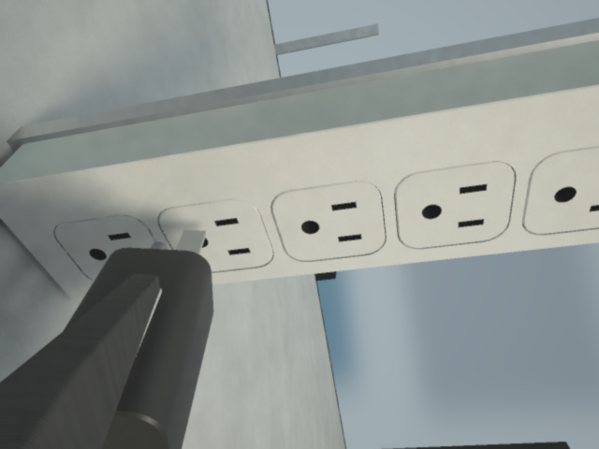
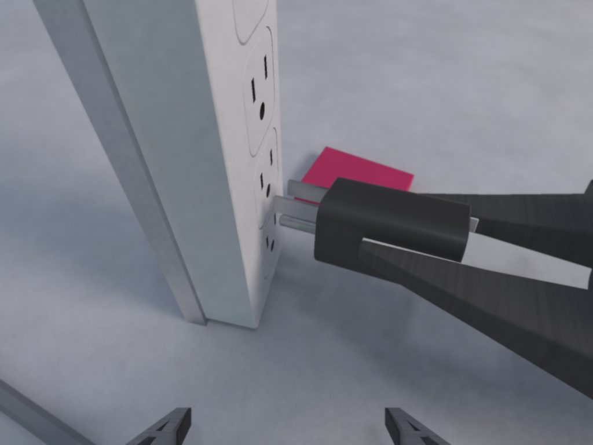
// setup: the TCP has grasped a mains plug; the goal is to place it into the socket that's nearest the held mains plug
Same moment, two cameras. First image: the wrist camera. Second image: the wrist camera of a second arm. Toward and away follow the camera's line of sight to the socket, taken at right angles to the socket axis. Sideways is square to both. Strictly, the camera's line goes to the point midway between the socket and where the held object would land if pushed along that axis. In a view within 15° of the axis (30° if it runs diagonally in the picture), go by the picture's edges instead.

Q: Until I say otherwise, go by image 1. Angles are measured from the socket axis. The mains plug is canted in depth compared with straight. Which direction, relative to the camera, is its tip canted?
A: Away from the camera
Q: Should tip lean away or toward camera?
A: toward
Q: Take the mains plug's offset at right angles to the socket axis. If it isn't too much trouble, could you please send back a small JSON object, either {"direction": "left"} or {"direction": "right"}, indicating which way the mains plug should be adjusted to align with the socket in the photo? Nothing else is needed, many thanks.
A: {"direction": "right"}
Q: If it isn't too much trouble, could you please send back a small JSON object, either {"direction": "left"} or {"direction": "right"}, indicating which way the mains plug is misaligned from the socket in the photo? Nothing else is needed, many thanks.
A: {"direction": "left"}
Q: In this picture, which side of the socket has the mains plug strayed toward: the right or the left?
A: It has strayed toward the left.
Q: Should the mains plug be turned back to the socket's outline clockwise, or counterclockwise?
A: counterclockwise
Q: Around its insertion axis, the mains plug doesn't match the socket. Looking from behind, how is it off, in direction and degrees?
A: Clockwise by 15°
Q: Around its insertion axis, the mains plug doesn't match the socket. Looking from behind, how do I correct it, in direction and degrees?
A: Counter-clockwise by 15°
